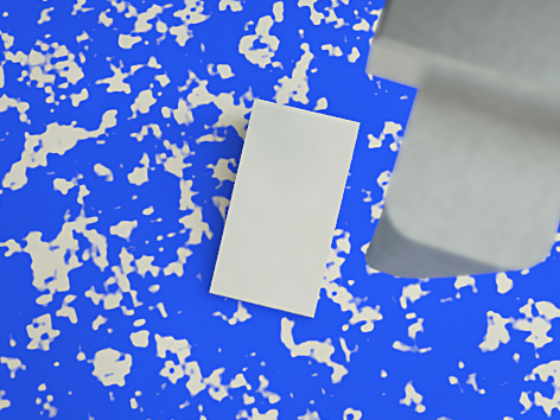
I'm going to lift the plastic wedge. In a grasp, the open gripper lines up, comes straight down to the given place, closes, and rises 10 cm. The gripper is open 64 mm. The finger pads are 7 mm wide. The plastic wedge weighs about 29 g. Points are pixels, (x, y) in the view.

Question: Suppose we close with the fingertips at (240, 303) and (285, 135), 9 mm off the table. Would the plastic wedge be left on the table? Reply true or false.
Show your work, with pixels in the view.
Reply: Way in: a finger hits the plastic wedge at (279, 121).
Answer: true
